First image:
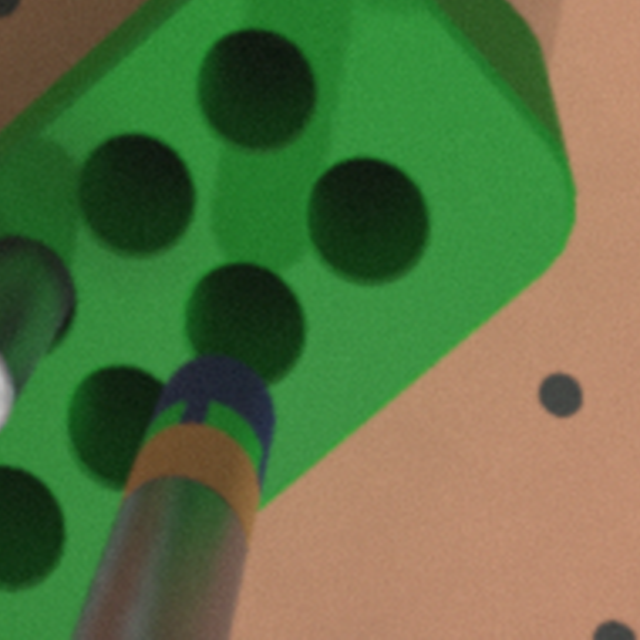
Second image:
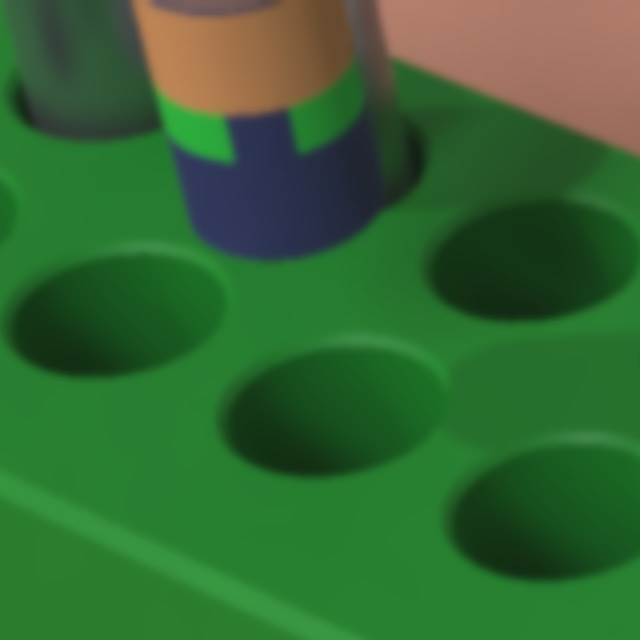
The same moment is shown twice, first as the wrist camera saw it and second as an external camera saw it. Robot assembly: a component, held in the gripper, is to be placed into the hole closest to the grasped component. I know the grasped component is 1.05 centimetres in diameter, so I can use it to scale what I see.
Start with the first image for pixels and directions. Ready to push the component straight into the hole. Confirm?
Yes. It's lined up and straight, so slide it straight in.
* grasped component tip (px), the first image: (218, 411)
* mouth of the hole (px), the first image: (242, 325)
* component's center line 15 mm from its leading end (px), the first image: (180, 541)
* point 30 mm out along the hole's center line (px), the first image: (173, 561)
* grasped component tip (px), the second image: (289, 209)
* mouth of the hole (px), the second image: (334, 404)
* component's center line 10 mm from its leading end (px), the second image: (251, 49)
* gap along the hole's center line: 13.1 mm
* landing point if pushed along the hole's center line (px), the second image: (335, 405)
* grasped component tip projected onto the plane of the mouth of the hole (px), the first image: (243, 325)
